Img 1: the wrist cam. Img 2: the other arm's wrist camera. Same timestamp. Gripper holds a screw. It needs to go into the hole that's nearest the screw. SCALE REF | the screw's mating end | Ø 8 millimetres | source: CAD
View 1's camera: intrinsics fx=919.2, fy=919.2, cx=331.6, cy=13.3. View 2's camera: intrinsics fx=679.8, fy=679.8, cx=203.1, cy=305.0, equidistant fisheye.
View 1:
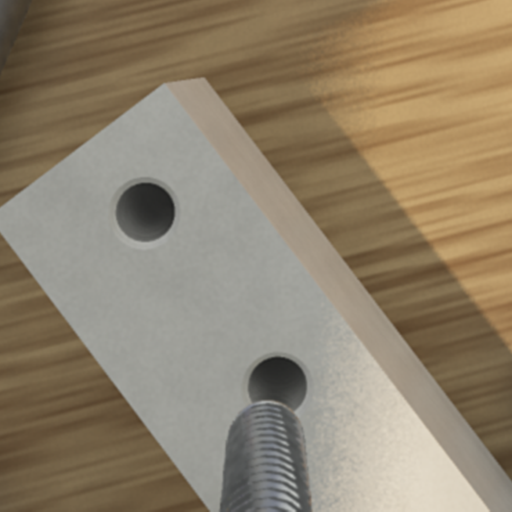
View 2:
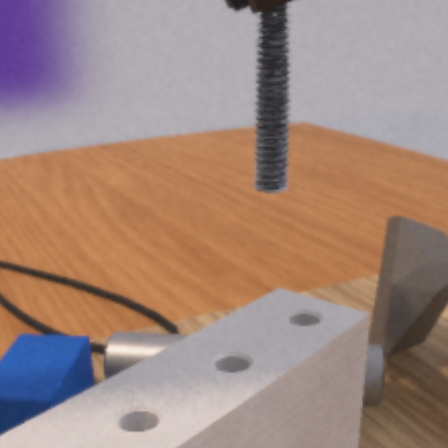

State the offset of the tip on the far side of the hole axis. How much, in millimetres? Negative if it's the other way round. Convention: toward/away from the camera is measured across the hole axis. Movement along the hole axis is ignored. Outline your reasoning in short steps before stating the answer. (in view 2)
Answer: View 2: tip at x=270, y=188, hole at x=232, y=361
View 1: tip at x=265, y=438, hole at x=277, y=388
Let g be the gap along the axis, d the offset away from view 2's camera, and s the offset to the right in view 2
s ≈ 9.6 mm
In view 2 it looks 39.1 mm out along the axis: 0.88 g + 0.48 d - 0.02 s = 39.1
In view 1 it looks -0.9 mm across the axis (right is positive): -0.98 d + 0.21 s = -0.9
Solving: g = 43.0 mm, d = 3.0 mm
Answer: 3.0

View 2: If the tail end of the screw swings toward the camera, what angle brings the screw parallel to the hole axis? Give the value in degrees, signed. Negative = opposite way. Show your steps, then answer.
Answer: If it were straight, the screw would be seen about 76° from end-on
It's seen about 74° from end-on
Its tail end leans 76 - 74 = 2° toward the camera, so its tip points away from the camera
Answer: -2
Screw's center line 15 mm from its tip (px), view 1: x=266, y=506
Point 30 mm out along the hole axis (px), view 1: x=272, y=480
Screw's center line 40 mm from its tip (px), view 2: x=273, y=12
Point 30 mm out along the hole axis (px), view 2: x=229, y=247
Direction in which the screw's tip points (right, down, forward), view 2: [0.01, 0.90, 0.43]
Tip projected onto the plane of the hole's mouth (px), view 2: x=270, y=356
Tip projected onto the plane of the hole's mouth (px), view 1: x=275, y=320
